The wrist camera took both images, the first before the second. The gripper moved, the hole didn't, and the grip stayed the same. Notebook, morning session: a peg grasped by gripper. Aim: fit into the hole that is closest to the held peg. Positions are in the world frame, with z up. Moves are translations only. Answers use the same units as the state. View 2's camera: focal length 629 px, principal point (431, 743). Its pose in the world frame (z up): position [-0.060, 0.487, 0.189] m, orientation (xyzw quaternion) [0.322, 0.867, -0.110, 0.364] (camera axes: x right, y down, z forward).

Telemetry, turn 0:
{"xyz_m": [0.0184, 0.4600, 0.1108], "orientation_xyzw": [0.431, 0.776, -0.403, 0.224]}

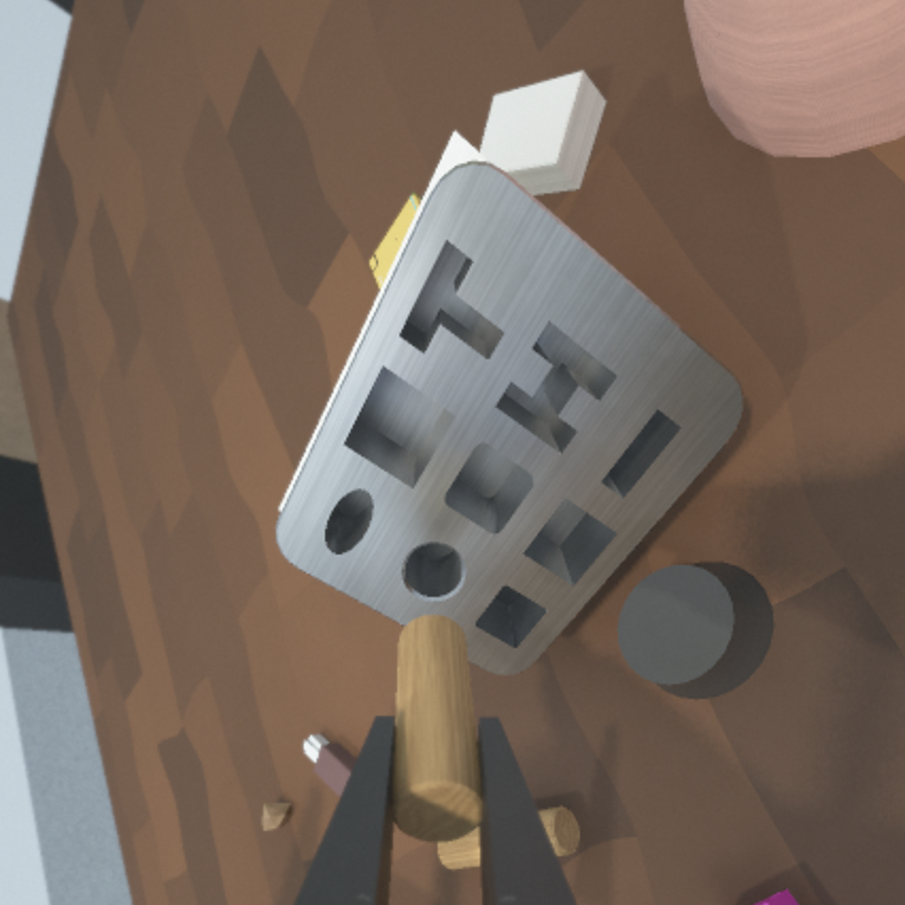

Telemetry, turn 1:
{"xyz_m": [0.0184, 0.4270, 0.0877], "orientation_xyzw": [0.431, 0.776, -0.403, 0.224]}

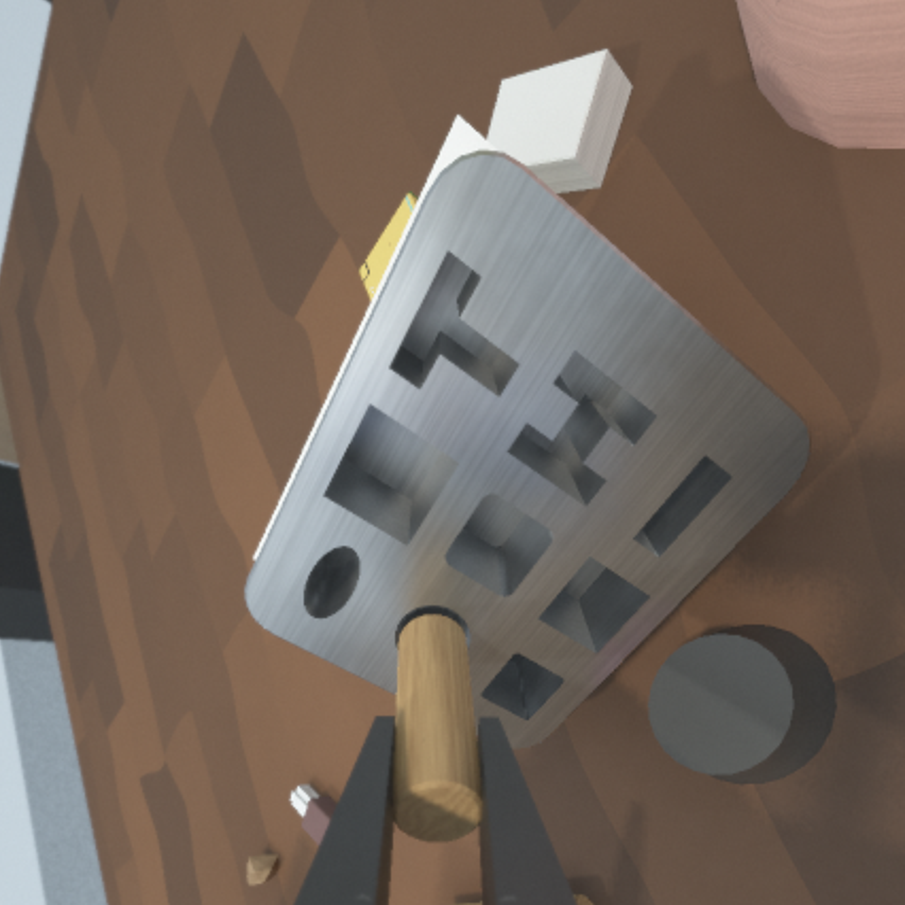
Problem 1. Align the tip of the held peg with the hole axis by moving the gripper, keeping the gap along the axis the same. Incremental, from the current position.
[-0.0001, 0.0000, 0.0000]
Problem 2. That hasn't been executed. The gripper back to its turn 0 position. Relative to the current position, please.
[0.0000, 0.0330, 0.0231]
